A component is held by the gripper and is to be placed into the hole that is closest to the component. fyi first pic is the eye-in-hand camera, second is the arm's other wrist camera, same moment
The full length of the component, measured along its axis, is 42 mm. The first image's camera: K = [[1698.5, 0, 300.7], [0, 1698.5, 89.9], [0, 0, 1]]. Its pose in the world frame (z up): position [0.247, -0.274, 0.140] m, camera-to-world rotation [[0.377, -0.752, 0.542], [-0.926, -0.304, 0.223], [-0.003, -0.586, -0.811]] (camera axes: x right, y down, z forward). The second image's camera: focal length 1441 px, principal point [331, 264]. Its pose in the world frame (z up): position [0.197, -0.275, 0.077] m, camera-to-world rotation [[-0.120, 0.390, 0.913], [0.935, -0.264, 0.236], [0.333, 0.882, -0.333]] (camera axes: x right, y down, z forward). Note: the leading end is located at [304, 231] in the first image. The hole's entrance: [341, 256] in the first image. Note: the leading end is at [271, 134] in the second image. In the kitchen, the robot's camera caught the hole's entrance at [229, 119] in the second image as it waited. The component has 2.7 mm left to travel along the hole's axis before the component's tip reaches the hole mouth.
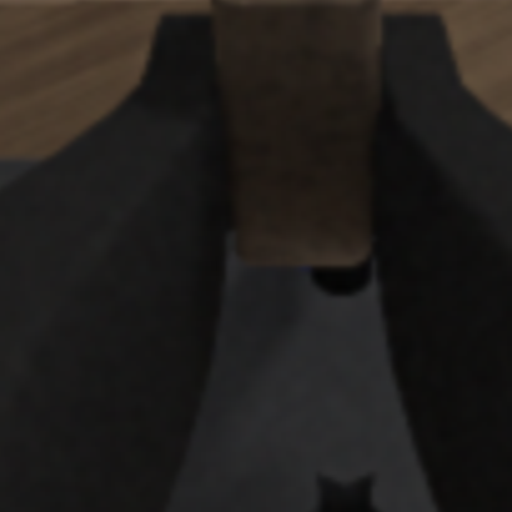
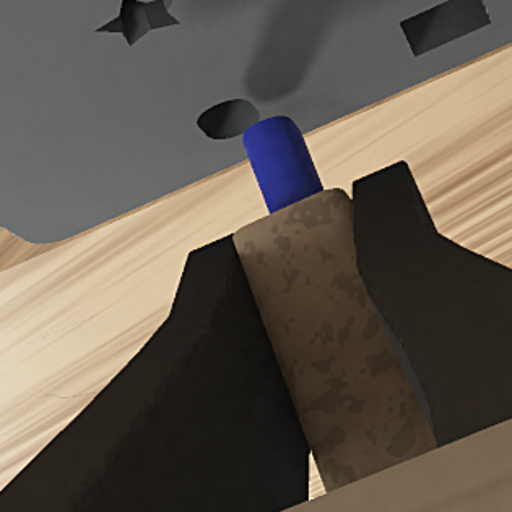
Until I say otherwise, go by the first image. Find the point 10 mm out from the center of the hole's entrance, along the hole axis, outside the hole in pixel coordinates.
[343, 191]
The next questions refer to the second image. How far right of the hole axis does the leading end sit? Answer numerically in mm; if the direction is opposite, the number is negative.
3.1
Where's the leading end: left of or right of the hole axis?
Right
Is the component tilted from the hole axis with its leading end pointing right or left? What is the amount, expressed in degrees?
Left, 1°
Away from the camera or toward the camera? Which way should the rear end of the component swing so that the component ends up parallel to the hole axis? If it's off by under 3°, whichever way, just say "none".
none
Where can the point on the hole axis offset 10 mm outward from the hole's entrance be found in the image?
[263, 214]
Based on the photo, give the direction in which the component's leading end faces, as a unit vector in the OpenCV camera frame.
[-0.34, -0.88, 0.33]
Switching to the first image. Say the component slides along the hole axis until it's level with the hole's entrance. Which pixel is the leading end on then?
[304, 248]
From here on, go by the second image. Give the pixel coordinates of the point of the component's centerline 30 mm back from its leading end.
[387, 434]
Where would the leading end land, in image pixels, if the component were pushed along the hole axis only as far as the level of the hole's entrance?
[261, 109]
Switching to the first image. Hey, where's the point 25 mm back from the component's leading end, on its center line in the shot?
[300, 46]
